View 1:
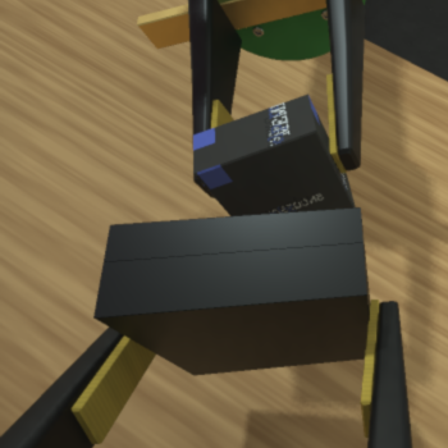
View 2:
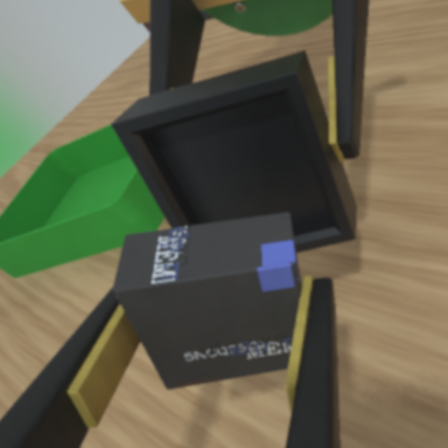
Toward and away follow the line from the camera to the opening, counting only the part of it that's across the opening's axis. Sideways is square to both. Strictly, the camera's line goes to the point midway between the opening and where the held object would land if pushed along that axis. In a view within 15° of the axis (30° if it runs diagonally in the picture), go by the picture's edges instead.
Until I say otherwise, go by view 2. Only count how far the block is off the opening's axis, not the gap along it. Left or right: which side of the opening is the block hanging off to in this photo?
right
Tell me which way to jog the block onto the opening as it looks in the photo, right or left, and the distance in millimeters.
Left, 5.9 millimeters
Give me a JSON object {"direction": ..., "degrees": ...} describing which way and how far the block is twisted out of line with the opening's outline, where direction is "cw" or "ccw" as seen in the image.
{"direction": "cw", "degrees": 13}
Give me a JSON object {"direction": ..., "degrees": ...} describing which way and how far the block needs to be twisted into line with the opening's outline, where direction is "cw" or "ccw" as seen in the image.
{"direction": "ccw", "degrees": 13}
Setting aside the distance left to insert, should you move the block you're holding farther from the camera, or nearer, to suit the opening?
Nearer
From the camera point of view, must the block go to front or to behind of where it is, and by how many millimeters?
To front, 10.5 mm
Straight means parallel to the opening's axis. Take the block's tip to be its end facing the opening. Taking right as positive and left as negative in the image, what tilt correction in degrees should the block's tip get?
13°
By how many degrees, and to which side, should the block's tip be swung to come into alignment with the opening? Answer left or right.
13 degrees, right
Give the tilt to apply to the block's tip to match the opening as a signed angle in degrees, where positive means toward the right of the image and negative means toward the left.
+13°
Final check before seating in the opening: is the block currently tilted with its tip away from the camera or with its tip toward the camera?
It is tilted with its tip 2° toward the camera.
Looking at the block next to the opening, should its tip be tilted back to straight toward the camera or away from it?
Its tip should be tilted back away from the camera.
